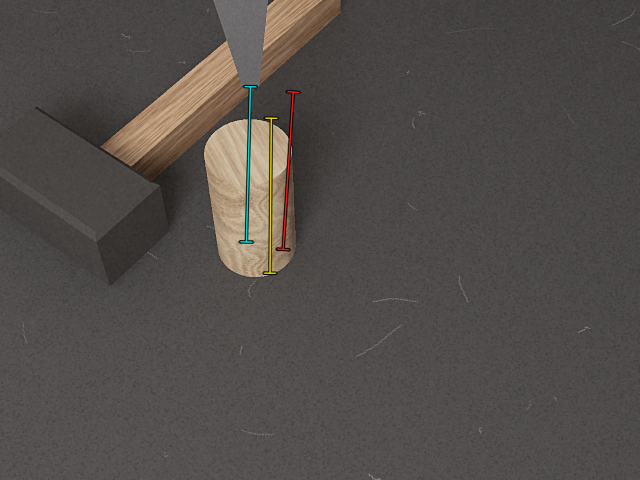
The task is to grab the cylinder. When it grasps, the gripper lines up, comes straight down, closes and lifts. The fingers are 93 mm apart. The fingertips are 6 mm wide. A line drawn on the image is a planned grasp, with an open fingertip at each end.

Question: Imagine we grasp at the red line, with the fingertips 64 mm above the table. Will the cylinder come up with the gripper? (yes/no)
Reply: no
